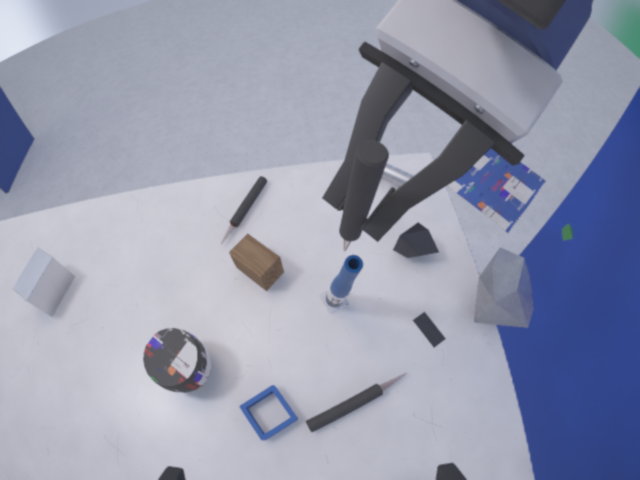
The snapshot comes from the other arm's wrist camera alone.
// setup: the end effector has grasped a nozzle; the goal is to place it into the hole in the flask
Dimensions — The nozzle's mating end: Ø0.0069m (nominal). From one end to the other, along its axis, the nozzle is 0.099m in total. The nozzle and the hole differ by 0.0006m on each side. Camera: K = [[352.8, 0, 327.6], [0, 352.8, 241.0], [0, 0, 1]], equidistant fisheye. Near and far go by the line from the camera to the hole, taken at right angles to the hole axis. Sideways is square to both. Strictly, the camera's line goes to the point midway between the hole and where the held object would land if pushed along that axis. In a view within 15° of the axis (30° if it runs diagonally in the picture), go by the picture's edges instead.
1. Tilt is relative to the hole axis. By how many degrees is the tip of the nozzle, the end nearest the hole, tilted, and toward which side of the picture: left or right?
2° to the right

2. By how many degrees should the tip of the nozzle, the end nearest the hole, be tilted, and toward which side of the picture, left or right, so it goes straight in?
2° to the left

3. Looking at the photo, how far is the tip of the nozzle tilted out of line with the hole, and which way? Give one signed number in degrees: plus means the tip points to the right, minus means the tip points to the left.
2°

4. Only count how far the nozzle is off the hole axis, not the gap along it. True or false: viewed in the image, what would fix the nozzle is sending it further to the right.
True

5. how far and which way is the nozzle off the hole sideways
8.9 mm left
